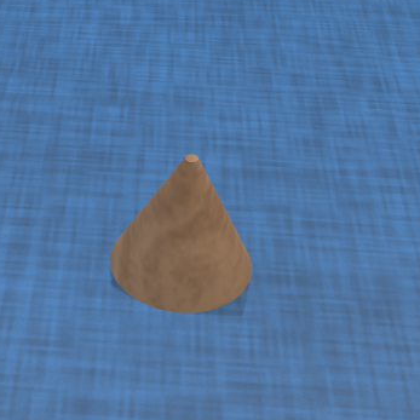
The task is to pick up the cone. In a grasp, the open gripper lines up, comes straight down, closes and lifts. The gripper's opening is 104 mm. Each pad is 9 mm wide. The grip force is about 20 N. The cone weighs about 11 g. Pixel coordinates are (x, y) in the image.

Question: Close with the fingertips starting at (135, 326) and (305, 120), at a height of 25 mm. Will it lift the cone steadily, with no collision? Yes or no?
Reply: No
